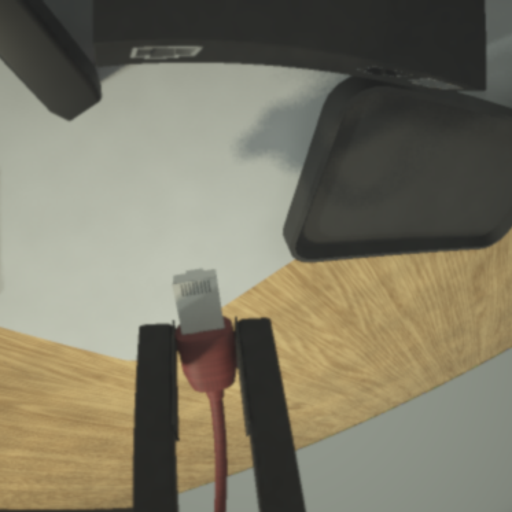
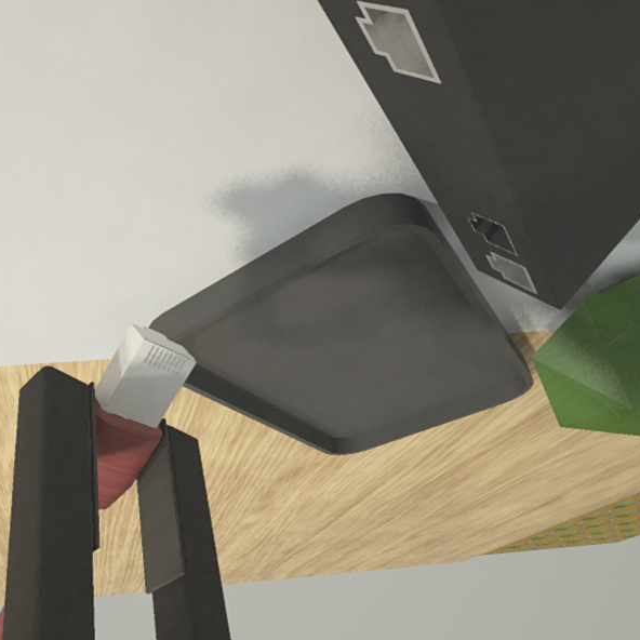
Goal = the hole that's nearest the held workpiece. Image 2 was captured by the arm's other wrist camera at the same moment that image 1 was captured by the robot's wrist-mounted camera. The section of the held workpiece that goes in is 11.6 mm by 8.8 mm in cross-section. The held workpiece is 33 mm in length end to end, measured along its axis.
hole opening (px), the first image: [165, 51]
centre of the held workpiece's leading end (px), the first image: [194, 275]
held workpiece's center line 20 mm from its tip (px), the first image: [206, 342]
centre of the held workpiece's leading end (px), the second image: [164, 342]
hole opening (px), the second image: [400, 43]
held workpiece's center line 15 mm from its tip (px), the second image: [124, 411]
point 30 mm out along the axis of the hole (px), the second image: [268, 226]
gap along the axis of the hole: 54.8 mm
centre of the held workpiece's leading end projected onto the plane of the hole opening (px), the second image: [364, 61]
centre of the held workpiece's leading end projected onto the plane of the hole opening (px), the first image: [187, 60]

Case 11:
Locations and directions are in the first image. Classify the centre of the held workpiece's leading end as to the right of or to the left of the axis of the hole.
right

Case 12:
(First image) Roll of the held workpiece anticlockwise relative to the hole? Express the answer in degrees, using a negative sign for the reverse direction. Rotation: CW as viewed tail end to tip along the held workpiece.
12

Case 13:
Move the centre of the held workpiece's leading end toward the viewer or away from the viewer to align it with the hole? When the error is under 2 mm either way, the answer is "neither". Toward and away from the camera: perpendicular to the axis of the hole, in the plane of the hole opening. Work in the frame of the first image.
toward

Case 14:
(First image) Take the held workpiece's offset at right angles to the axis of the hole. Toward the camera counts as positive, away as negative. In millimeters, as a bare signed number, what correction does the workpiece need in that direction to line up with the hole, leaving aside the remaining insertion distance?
11.5

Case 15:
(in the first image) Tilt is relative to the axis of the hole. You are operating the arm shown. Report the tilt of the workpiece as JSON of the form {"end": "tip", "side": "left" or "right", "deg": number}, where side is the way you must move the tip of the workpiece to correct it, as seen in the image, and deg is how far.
{"end": "tip", "side": "right", "deg": 6}
